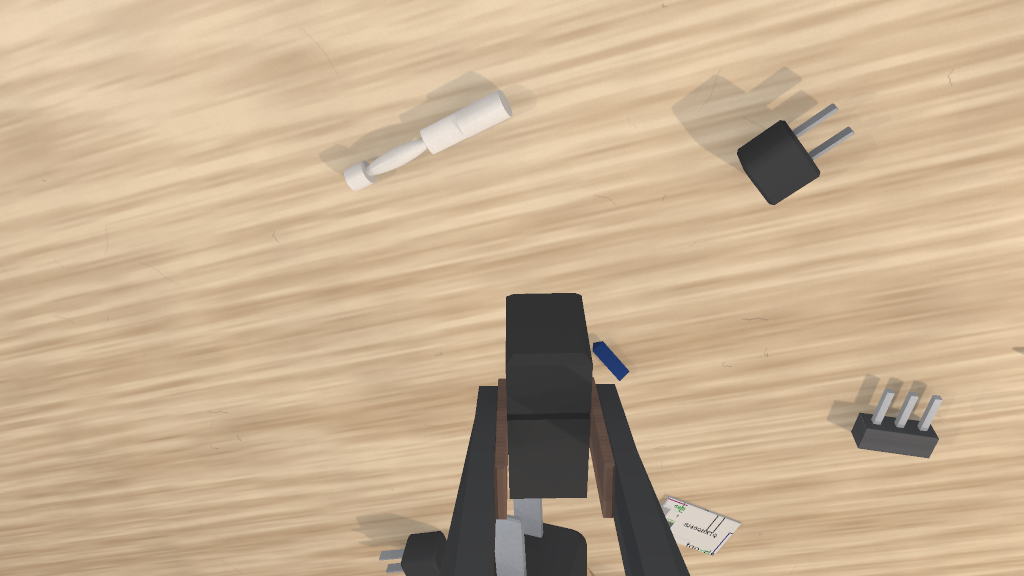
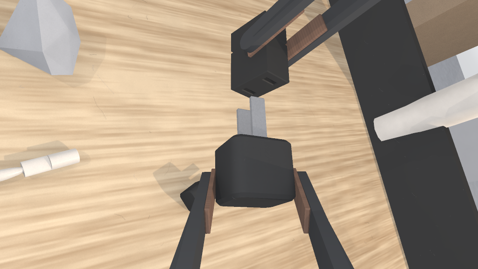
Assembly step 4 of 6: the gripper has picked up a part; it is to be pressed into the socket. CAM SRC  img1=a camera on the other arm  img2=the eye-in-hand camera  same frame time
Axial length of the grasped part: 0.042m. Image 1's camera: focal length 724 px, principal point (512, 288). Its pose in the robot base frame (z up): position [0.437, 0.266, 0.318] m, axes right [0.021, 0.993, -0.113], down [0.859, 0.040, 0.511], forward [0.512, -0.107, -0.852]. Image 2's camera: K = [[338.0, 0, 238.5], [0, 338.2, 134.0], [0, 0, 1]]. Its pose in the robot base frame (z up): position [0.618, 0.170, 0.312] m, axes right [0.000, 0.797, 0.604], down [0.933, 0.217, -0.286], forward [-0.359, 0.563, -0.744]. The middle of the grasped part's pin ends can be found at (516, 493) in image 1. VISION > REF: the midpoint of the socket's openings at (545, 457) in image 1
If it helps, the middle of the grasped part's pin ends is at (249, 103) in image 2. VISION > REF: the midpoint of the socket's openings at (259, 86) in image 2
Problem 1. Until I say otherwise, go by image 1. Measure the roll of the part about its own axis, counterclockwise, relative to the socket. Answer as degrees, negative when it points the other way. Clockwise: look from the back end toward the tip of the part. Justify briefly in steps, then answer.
Across its tip, its midline runs from (502, 490) to (531, 496)
Matched to the socket, that would run from (502, 494) to (531, 493)
So it's rolled about 19° counterclockwise
=> 19
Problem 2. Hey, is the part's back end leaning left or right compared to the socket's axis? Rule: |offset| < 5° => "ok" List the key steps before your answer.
Tip at (516, 493)
20 mm back along its center line: (521, 558)
If it were straight, that would be at (518, 557)
The difference has a component of 2.7 px right
At about 4.44 px/mm, that's 2.7 / 4.44 = 0.6 mm
Its back end leans asin(0.6 / 20) = 2° that way, so its tip points left
=> ok
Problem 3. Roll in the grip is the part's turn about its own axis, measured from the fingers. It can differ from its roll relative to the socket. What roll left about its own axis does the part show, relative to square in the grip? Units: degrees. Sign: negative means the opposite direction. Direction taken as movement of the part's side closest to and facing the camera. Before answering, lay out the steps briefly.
Across its tip, its midline runs from (502, 490) to (531, 496)
Square in the fingers, that would run from (506, 486) to (527, 501)
So it's rolled about 26° right
=> -26
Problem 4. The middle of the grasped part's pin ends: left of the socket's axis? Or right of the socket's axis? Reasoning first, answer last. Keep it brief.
Tip at (516, 493), socket at (545, 457)
Gap along the axis ≈ 10.5 mm
Pushed straight in, it lands at (516, 456)
Its miss has a component of 29.7 px left
Scale that way ≈ 4.91 px/mm
Offset = 29.7 / 4.91 = 6.0 mm
=> Left
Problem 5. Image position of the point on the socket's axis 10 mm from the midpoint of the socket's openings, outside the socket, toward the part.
(545, 493)
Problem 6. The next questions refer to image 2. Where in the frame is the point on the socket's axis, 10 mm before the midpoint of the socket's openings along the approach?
(260, 106)
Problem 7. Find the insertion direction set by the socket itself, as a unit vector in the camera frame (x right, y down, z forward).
[0.00, -0.93, 0.36]
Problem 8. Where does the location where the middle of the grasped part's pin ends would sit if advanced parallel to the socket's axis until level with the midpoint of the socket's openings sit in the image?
(249, 82)
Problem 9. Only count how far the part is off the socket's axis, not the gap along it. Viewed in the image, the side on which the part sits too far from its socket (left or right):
Left
